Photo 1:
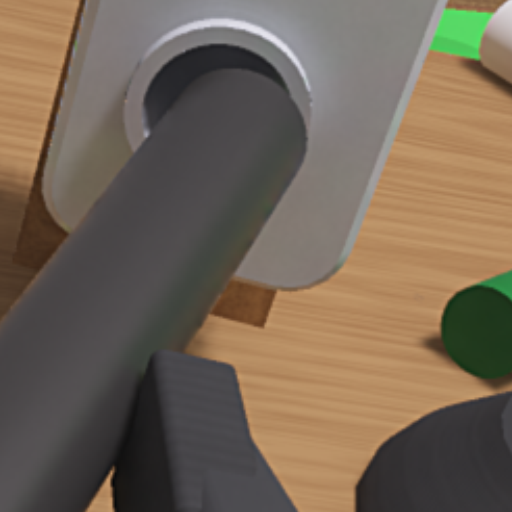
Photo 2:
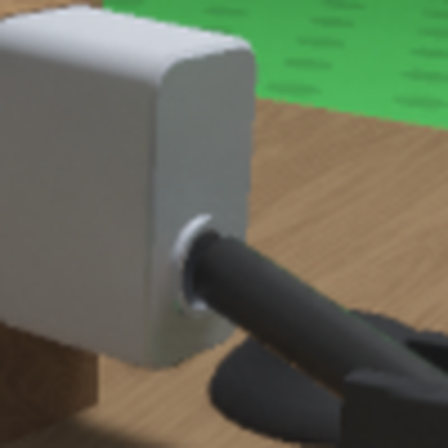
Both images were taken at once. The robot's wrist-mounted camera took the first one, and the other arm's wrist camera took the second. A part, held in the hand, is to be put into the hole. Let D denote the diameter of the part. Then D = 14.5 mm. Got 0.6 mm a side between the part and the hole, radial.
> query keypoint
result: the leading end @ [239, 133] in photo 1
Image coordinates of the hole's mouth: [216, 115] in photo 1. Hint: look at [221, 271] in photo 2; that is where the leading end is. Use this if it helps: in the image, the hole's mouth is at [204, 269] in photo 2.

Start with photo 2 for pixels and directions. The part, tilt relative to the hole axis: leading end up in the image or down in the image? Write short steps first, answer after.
Leading end at [221, 271]
30 mm back along its center line: [316, 336]
If it were straight, that would be at [346, 306]
The difference has a component of 36.3 px down in the image
At about 5.41 px/mm, that's 36.3 / 5.41 = 6.7 mm
Its tail end leans asin(6.7 / 30) = 13° that way, so its leading end points up in the image
Answer: up

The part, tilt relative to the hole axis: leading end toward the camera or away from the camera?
away

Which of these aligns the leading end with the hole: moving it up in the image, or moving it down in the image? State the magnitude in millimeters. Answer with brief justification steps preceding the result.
Leading end at [221, 271], hole at [204, 269]
Gap along the axis ≈ 2.3 mm
Pushed straight in, it lands at [211, 268]
Its miss has a component of 2.7 px up in the image
Scale that way ≈ 5.2 px/mm
Offset = 2.7 / 5.2 = 0.5 mm
Answer: 0.5 mm down

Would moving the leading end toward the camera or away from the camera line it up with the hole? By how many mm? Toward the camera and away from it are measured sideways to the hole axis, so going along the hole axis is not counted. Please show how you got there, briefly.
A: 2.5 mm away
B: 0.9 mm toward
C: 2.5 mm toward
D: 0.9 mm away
Photo 2: leading end at [221, 271], hole at [204, 269]
Photo 1: leading end at [239, 133], hole at [216, 115]
Let g be the gap along the axis, d the offset away from photo 2's camera, and s the offset downward in photo 2
s ≈ -0.5 mm
In photo 2 it looks 3.3 mm out along the axis: 0.84 g + 0.55 d = 3.3
In photo 1 it looks 2.3 mm across the axis (right is positive): 0.82 d - 0.57 s = 2.3
Solving: g = 2.3 mm, d = 2.5 mm
Answer: C

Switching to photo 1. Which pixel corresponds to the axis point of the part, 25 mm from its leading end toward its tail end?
[156, 250]

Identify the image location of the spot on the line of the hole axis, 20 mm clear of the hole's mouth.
[213, 197]

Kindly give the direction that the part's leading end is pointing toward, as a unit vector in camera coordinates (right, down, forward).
[0.41, -0.54, 0.73]

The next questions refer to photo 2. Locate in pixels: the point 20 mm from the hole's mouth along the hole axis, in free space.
[287, 292]

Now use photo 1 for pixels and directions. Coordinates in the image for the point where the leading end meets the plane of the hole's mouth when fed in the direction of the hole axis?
[239, 125]

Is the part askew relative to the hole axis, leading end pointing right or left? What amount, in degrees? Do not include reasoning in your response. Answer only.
17 degrees right

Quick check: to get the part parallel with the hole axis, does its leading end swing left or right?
left

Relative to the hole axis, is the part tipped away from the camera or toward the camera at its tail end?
away
